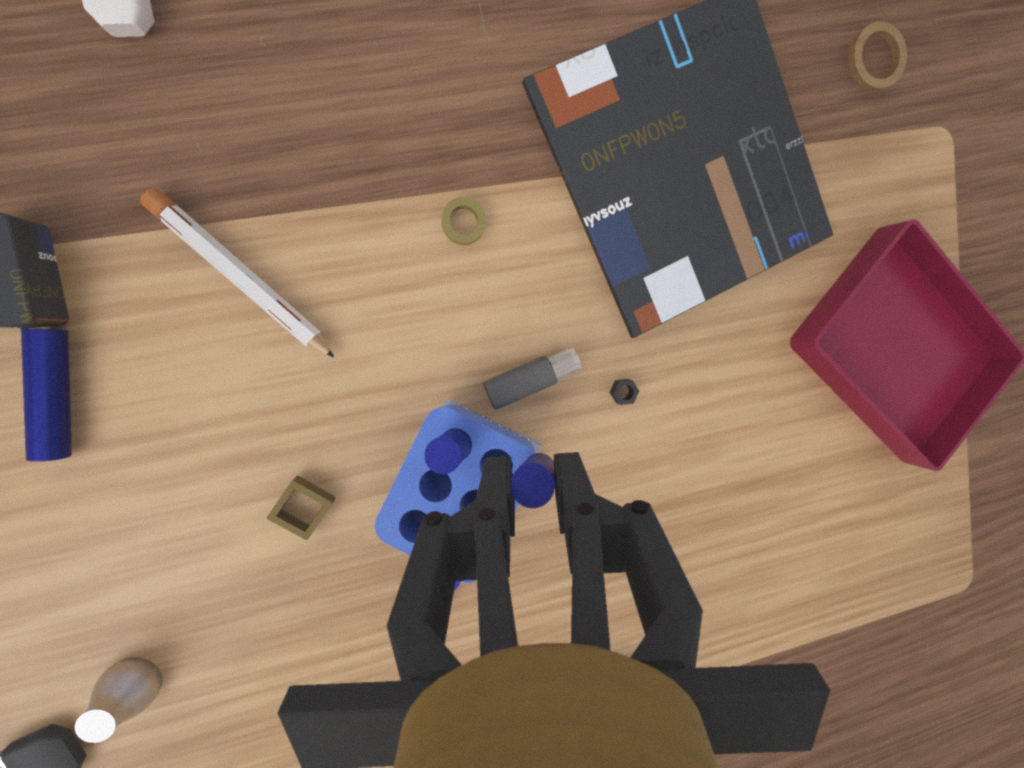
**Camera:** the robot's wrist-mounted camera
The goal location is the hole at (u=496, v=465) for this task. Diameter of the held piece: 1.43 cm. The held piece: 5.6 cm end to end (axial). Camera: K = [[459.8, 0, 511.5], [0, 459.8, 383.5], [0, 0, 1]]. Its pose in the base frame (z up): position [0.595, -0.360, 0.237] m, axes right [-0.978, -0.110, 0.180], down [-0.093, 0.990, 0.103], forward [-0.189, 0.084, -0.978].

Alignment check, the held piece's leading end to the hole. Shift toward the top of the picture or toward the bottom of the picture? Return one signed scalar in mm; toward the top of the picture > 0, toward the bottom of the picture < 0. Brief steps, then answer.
Tip at [539, 469], hole at [496, 465]
Gap along the axis ≈ 3.1 mm
Pushed straight in, it lands at [539, 467]
Its miss has a component of 2.2 px toward the bottom of the picture
Scale that way ≈ 2.24 px/mm
Offset = 2.2 / 2.24 = 1.0 mm
So: 1.0
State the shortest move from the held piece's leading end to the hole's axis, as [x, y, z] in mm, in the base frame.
[18.7, 1.2, -4.2]
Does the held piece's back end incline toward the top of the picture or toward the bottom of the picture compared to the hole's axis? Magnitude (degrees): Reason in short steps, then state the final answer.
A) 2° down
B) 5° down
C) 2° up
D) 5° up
Tip at [539, 469]
50 mm back along its center line: [533, 483]
If it were straight, that would be at [543, 497]
The difference has a component of 13.2 px toward the top of the picture
At about 3.03 px/mm, that's 13.2 / 3.03 = 4.4 mm
Its back end leans asin(4.4 / 50) = 5° that way, so its tip points toward the bottom of the picture
So: D
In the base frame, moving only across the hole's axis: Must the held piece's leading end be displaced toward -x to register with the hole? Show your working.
Move to the right ≈ -19.2 mm, along [-0.97, -0.11, 0.21]
Move toward the bottom of the picture ≈ -1.0 mm, along [-0.09, 0.99, 0.11]
x: -19.2 × -0.97 + -1.0 × -0.09 = 18.7 mm
So: No
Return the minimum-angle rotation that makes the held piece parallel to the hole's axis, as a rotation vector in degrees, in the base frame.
[-5, -4, 1]
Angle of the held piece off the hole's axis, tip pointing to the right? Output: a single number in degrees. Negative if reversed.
4
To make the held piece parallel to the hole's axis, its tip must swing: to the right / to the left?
Left
